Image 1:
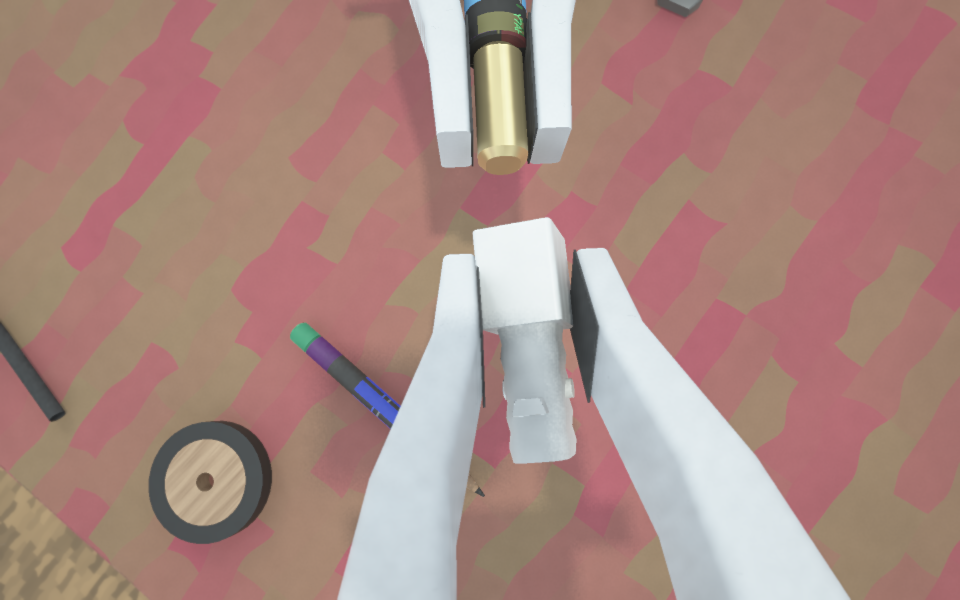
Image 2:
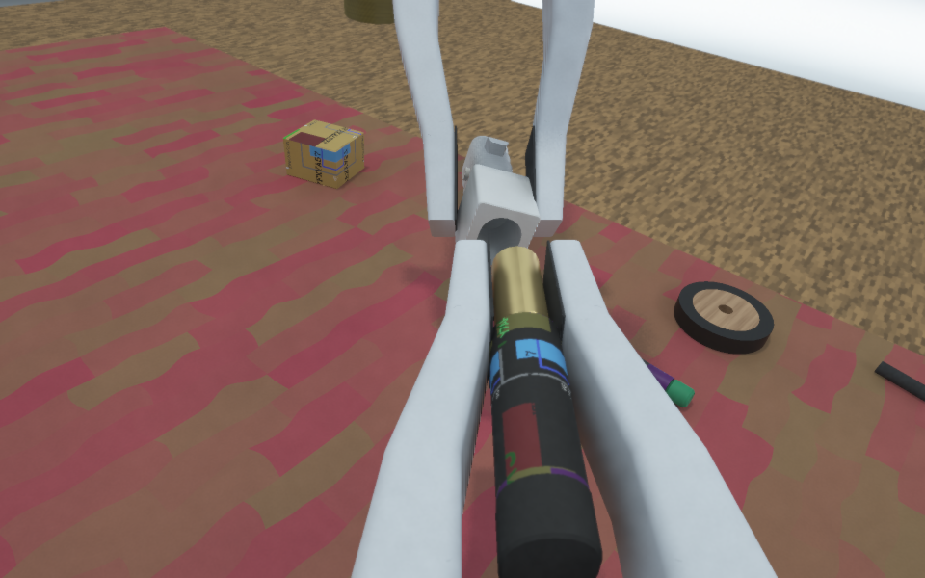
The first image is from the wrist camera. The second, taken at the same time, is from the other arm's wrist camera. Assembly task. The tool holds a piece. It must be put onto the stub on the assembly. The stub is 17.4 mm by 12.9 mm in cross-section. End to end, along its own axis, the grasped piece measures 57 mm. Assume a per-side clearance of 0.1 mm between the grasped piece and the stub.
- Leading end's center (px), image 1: [520, 235]
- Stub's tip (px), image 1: [503, 165]
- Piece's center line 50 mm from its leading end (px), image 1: [542, 429]
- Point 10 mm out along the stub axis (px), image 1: [505, 202]
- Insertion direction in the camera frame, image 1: [-0.05, -0.99, 0.15]
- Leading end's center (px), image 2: [497, 242]
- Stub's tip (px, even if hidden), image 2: [514, 268]
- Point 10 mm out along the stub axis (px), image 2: [512, 248]
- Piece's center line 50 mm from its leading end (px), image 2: [485, 167]
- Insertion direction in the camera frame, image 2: [0.00, 0.62, -0.79]
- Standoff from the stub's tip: 18.0 mm
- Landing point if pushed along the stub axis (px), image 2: [500, 276]
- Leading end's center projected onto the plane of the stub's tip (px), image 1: [516, 169]
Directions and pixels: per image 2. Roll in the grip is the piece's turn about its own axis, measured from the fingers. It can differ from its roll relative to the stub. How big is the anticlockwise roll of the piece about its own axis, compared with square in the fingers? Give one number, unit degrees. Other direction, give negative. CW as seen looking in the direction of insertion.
17
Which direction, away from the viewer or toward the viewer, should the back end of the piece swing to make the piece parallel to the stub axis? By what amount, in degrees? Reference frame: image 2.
Away, 1°
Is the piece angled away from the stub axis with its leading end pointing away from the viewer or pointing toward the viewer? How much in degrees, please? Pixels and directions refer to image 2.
Away, 1°
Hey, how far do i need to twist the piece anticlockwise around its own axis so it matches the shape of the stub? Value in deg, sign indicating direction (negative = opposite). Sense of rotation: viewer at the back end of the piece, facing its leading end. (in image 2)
-17
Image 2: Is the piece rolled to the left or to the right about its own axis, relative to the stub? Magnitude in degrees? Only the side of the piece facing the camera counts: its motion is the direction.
Right, 17°
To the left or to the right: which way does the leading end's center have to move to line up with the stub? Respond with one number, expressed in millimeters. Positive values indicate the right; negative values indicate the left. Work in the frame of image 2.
4.2
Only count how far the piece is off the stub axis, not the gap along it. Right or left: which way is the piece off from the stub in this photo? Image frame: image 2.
It's off to the left.
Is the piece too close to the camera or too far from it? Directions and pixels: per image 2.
Too far
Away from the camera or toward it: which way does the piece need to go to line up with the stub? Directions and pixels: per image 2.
toward
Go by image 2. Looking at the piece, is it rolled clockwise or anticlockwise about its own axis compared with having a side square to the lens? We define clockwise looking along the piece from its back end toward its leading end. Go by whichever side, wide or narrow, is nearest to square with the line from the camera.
Anticlockwise
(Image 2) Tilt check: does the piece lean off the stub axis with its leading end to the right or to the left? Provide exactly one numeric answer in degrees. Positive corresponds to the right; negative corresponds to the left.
3
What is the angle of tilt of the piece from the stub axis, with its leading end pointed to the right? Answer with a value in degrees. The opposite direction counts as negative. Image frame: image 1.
-3
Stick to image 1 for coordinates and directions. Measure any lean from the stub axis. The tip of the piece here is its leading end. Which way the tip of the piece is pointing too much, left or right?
It points too much to the left.
